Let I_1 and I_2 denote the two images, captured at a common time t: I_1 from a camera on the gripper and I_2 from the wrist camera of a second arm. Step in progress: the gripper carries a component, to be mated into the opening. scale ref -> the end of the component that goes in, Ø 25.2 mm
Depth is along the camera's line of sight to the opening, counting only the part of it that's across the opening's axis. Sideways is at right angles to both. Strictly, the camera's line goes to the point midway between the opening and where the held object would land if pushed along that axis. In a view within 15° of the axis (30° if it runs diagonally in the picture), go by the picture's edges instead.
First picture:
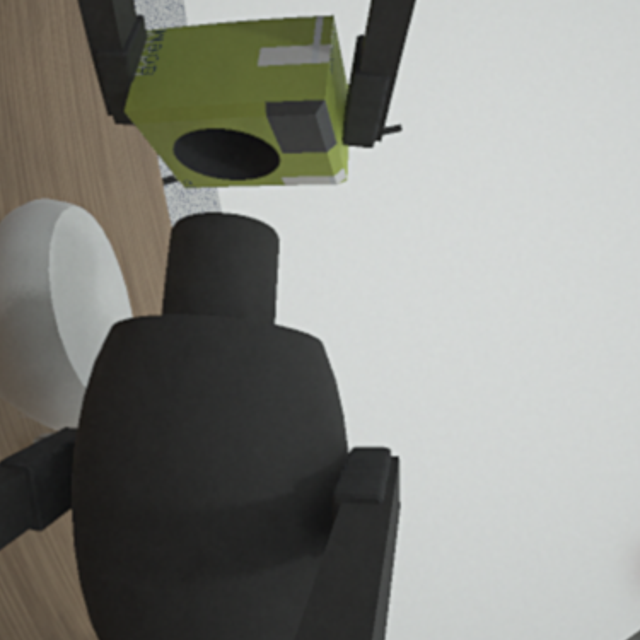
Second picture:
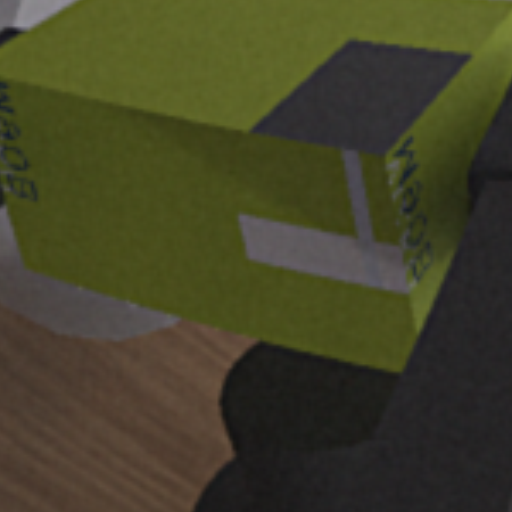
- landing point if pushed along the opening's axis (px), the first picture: (236, 154)
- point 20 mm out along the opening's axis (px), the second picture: (305, 371)
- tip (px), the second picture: (323, 381)
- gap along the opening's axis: 20.1 mm
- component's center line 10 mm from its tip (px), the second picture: (340, 443)
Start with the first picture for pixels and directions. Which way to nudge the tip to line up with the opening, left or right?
left
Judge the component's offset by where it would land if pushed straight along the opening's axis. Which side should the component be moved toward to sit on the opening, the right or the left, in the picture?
left
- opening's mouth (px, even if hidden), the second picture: (272, 233)
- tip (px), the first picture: (225, 233)
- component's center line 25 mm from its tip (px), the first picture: (216, 342)
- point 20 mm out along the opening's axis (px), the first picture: (215, 234)
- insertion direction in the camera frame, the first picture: [-0.01, -0.94, 0.34]
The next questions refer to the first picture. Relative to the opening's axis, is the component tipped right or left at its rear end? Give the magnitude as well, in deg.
1 degree right
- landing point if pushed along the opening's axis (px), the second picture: (289, 242)
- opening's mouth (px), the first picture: (226, 156)
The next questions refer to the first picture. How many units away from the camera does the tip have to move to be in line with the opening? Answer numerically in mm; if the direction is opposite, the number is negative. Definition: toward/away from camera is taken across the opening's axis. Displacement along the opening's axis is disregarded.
1.8
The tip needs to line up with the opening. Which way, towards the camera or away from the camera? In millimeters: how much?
1.8 mm away
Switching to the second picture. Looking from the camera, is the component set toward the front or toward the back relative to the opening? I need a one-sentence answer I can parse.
It is set toward the front.
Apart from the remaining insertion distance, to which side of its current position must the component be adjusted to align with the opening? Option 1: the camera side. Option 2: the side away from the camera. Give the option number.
2
